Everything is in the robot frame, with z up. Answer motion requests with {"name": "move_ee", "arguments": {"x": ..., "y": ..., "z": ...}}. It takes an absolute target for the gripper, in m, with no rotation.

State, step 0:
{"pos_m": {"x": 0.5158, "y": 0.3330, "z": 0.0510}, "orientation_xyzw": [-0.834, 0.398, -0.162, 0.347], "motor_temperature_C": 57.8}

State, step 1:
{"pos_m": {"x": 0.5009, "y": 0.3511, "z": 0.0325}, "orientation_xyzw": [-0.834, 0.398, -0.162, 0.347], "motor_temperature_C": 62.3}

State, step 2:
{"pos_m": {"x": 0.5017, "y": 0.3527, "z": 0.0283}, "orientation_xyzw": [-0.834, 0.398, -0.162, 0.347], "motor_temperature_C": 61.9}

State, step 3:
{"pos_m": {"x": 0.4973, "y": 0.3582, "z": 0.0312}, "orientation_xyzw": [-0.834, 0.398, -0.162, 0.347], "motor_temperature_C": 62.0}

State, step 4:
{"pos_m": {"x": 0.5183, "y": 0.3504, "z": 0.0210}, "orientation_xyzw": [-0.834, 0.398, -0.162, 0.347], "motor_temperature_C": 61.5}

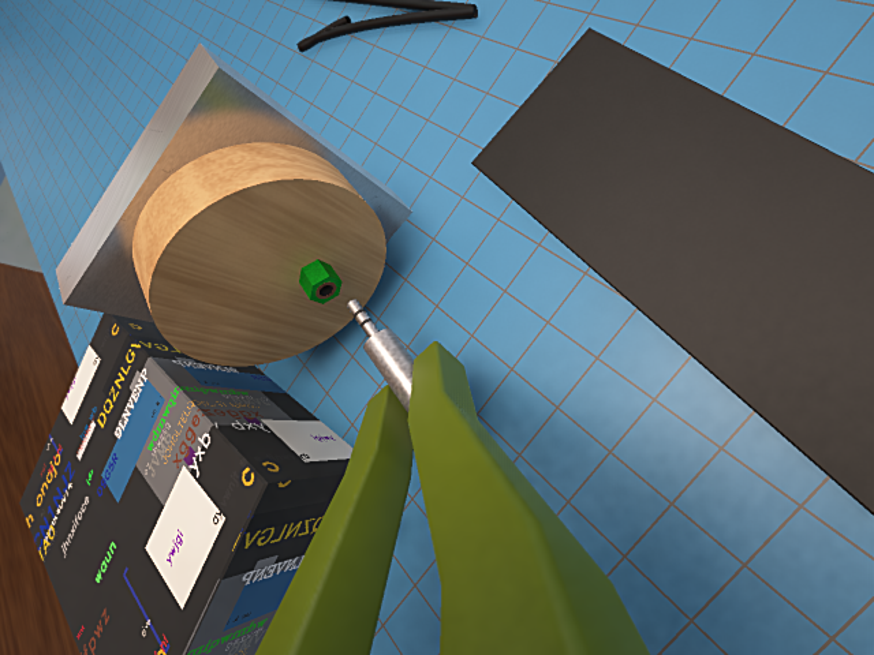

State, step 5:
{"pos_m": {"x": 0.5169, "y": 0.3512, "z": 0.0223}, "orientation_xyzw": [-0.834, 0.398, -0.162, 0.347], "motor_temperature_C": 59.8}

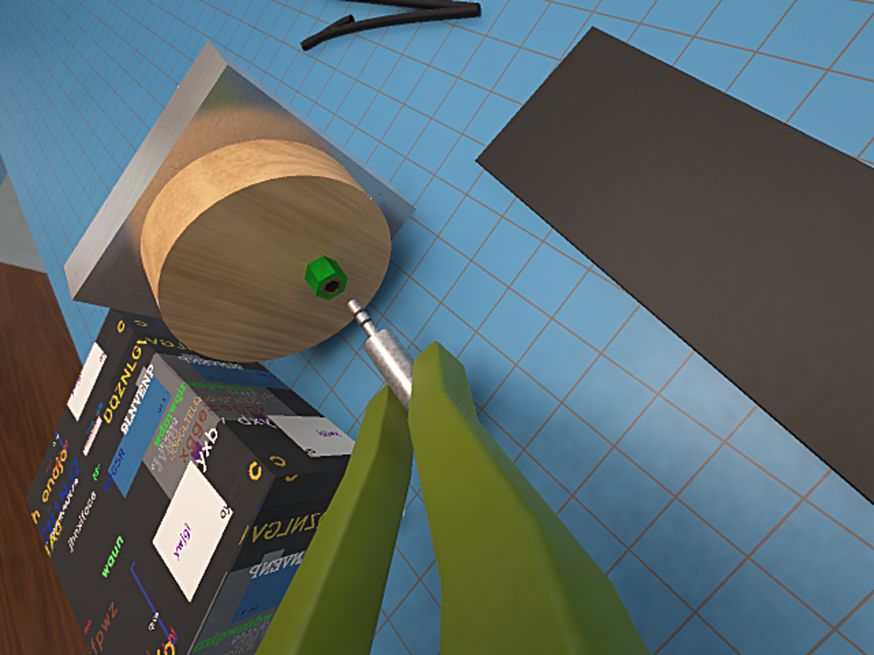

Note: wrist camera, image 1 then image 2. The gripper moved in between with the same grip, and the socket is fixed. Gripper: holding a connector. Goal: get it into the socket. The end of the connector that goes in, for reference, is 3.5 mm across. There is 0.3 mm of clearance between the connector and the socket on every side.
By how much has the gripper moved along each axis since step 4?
{"x": -0.0014, "y": 0.0008, "z": 0.0013}
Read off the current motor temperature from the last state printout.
59.8 C
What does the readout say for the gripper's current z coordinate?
0.0223
